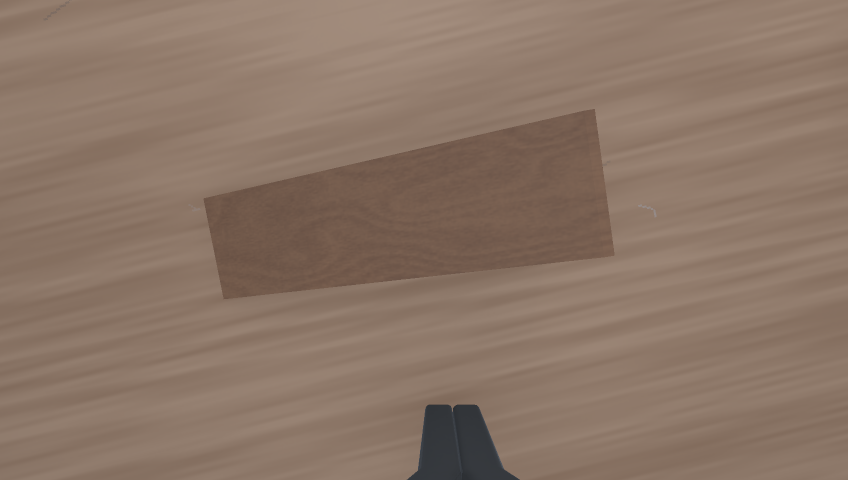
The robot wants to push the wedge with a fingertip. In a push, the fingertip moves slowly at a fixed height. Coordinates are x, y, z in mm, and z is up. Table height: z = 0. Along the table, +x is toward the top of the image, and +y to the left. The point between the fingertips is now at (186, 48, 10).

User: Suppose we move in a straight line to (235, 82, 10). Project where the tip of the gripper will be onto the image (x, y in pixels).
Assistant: (316, 247)

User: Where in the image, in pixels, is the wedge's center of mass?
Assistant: (428, 213)

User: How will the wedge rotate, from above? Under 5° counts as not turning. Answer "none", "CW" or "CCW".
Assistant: CW

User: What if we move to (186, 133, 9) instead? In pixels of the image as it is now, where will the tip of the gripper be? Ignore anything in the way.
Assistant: (120, 440)

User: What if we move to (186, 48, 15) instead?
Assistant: (453, 451)
